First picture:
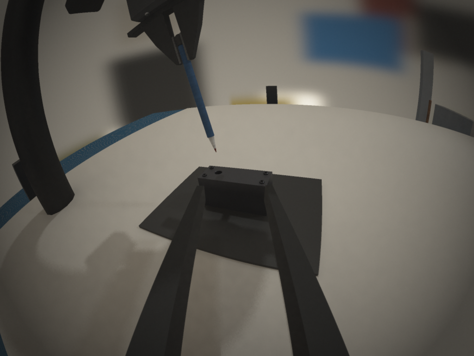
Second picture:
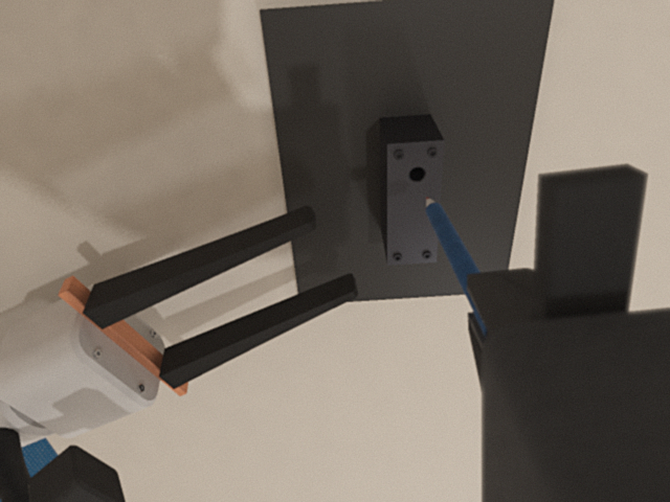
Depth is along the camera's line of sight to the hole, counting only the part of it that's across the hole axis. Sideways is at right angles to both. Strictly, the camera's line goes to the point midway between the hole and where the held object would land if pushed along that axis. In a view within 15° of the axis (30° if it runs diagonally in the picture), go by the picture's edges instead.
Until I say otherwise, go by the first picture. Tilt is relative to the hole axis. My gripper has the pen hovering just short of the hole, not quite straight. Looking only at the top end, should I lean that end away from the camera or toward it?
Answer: Toward the camera.
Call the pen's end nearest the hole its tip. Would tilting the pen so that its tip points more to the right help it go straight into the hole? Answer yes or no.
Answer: no
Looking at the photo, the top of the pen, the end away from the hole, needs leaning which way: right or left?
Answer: right
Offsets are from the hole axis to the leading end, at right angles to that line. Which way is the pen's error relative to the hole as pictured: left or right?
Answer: Right
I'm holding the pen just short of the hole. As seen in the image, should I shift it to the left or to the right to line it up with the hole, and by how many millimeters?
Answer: To the left, 1 mm
